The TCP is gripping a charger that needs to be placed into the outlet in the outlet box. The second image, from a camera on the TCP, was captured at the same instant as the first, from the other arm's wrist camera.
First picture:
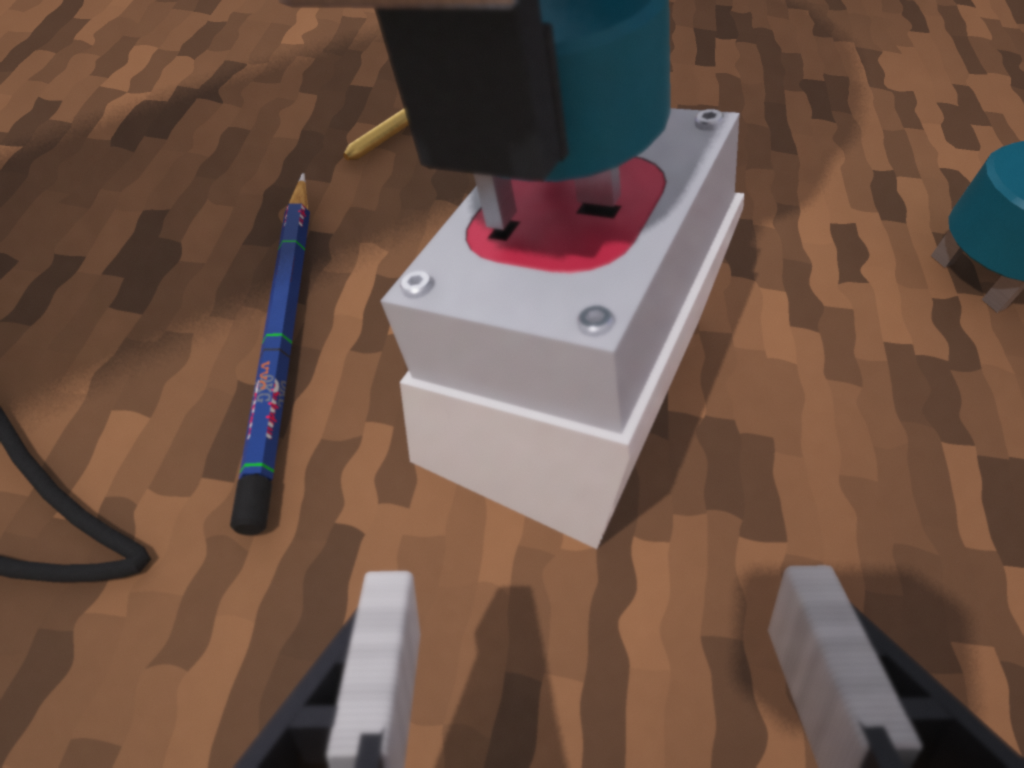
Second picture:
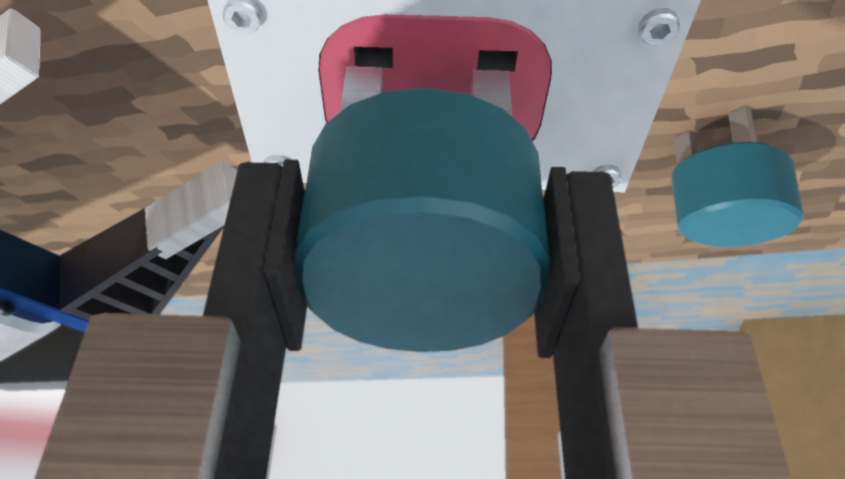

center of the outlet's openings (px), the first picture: (566, 205)
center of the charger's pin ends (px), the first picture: (565, 196)
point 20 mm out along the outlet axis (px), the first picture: (553, 117)
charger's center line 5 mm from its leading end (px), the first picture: (562, 175)
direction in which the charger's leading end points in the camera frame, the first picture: [0.17, 0.67, 0.72]
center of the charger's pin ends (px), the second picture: (426, 115)
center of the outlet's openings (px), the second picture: (433, 99)
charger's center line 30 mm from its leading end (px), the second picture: (422, 245)
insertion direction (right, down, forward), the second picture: [0.02, -0.81, 0.58]
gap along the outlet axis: 3.3 mm
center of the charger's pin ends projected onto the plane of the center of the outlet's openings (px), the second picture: (426, 102)
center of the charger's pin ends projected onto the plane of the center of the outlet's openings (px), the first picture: (567, 209)
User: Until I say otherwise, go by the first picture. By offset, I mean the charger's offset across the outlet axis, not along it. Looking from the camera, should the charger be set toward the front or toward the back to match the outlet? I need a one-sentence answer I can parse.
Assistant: It should be set toward the back.
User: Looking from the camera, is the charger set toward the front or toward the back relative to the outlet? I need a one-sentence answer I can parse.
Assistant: It is set toward the front.
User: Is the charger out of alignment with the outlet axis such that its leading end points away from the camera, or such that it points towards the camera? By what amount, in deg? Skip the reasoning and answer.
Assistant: 0°
